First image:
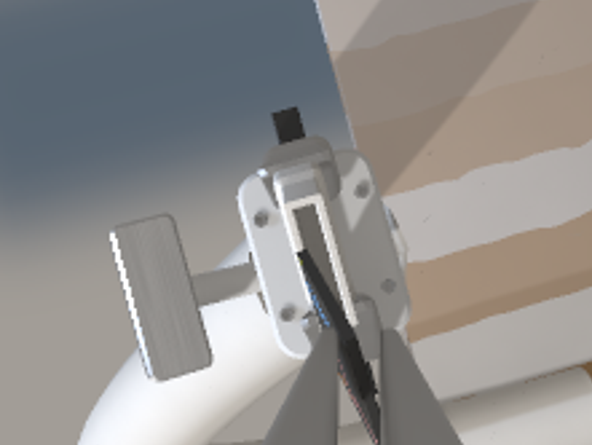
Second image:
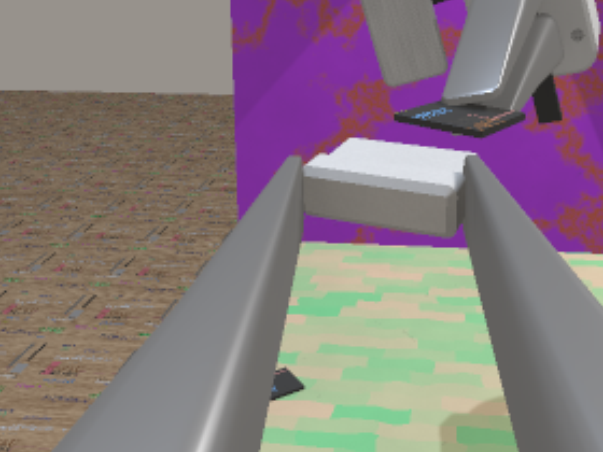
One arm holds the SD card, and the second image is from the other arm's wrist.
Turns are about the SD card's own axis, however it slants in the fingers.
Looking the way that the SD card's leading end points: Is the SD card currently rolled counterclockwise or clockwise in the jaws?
Counterclockwise

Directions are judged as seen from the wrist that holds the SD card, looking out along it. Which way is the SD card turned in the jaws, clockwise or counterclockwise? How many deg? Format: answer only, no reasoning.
Counterclockwise, 15°

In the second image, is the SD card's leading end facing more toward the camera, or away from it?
Toward
